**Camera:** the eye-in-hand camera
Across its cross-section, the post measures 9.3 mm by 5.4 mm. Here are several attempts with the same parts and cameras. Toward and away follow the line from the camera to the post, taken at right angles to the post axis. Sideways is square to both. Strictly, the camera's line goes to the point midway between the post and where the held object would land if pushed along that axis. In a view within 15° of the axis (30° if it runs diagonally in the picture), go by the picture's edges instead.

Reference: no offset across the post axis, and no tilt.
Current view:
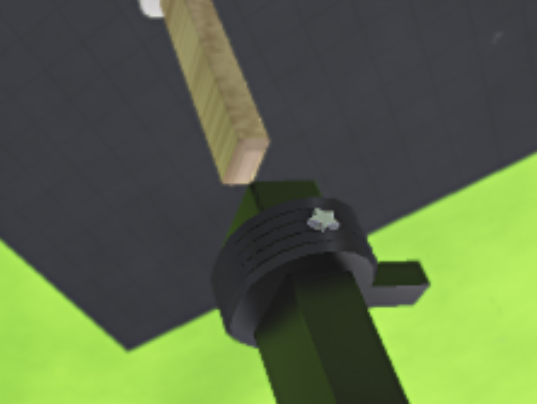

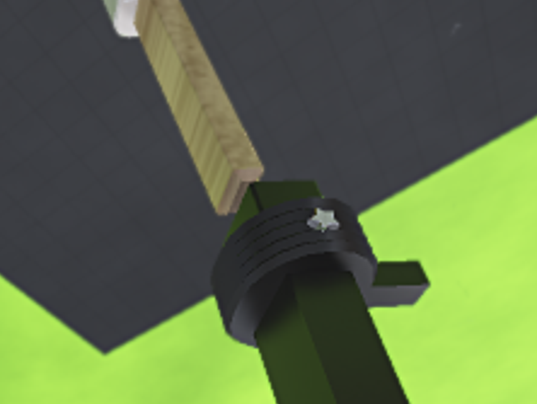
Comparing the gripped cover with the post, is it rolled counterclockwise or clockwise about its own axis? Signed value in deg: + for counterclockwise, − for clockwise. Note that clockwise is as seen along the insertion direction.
0

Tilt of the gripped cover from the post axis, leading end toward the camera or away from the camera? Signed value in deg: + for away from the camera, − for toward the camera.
3

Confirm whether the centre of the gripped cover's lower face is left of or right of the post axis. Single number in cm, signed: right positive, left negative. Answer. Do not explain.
0.20
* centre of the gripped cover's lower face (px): (265, 215)
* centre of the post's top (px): (242, 197)
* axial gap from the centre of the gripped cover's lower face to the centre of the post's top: 0.46 cm

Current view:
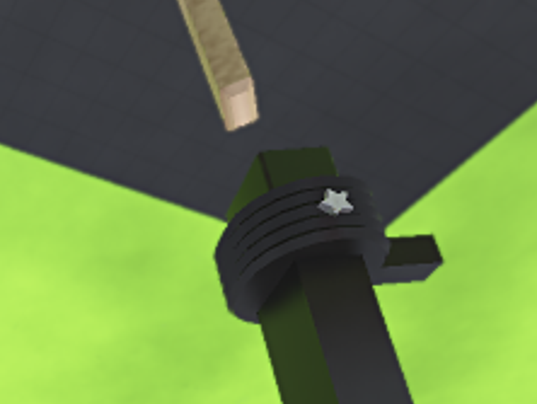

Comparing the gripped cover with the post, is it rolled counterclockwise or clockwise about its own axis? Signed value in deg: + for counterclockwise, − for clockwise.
-25

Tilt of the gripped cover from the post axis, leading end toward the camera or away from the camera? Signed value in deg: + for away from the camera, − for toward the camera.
-8
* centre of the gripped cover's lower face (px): (274, 182)
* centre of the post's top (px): (240, 109)
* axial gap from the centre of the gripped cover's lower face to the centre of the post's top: 2.24 cm

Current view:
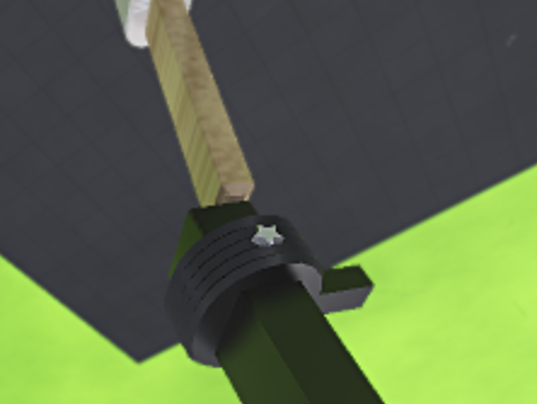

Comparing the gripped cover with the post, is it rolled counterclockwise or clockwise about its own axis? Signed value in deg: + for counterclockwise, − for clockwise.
-2

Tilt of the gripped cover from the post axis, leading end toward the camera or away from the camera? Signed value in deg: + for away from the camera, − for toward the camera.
0

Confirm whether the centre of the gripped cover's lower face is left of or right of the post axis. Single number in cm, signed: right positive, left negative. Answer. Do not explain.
-0.50
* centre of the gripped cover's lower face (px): (206, 239)
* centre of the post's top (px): (231, 211)
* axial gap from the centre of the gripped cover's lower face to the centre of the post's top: 0.20 cm

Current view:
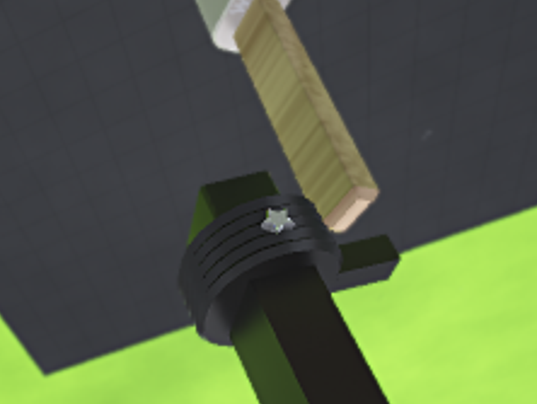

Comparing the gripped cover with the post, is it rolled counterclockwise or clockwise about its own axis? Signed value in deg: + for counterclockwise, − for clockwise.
21

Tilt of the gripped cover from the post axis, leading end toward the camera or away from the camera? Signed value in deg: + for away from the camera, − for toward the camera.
-5

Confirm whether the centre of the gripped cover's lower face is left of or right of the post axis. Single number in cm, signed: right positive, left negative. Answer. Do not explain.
-1.66
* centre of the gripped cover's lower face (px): (224, 211)
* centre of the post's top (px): (351, 215)
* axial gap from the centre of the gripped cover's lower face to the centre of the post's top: 0.18 cm

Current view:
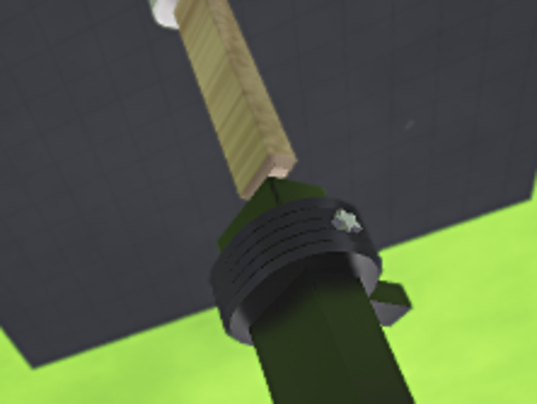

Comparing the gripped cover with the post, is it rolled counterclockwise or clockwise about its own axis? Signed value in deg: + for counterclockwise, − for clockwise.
-3

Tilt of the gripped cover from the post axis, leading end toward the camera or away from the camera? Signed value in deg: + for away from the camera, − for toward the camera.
0

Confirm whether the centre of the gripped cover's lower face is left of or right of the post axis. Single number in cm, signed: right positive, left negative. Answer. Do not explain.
-0.20
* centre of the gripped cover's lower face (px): (267, 215)
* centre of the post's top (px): (269, 184)
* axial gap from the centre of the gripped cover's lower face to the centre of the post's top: 0.74 cm

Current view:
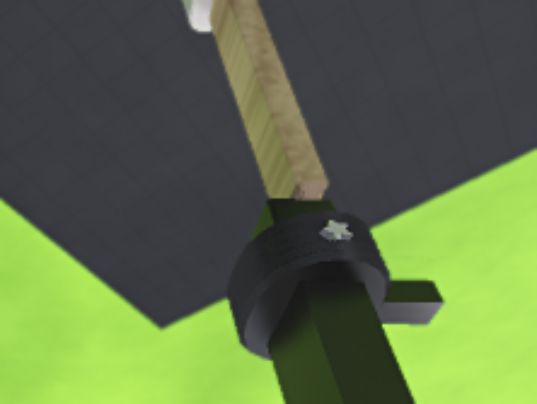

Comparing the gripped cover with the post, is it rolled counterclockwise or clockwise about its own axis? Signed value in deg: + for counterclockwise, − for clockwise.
-2

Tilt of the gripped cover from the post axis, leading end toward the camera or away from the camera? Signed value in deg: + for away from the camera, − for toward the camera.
9

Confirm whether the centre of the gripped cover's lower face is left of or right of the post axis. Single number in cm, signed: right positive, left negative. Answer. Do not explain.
-0.42
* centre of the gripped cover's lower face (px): (283, 234)
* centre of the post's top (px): (304, 209)
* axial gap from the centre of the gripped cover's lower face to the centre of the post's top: 0.36 cm

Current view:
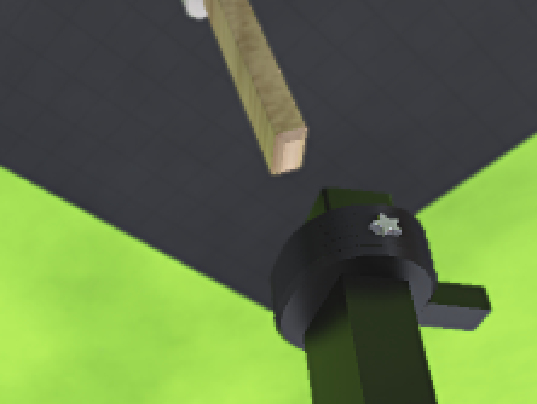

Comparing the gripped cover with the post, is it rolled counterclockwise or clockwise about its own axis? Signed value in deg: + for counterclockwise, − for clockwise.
-16

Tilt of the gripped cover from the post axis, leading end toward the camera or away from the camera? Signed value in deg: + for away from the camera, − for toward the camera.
9

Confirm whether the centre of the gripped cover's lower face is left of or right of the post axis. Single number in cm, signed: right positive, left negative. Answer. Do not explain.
0.23
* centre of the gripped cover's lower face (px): (337, 225)
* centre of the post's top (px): (290, 156)
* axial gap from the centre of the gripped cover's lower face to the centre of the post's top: 2.05 cm
